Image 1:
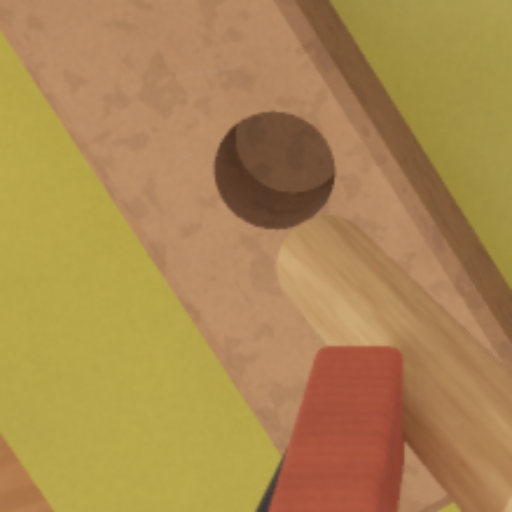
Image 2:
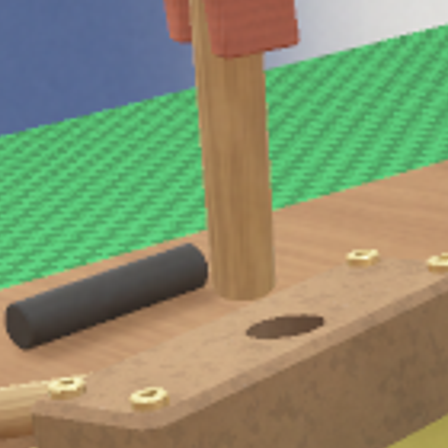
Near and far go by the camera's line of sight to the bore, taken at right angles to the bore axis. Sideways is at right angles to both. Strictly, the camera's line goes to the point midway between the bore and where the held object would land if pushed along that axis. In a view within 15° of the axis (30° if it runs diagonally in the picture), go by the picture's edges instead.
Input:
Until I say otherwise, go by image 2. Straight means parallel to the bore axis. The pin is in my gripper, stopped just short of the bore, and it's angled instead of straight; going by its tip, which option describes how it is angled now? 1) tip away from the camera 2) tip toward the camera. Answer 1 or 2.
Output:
1
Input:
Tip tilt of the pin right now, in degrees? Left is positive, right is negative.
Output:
+4°
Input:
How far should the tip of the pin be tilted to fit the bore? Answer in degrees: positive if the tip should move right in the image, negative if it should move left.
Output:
+4°
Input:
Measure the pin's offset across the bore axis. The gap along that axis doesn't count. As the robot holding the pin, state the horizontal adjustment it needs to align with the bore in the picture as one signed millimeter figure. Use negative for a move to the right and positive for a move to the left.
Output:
-5.6 mm
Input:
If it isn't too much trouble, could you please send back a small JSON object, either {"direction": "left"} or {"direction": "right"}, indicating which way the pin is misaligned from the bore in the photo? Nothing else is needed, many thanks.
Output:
{"direction": "left"}
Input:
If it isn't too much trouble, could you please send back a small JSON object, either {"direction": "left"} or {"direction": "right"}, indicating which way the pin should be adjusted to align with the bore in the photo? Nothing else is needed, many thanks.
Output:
{"direction": "right"}
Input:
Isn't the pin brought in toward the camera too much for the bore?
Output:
Yes
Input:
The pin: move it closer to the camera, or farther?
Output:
Farther
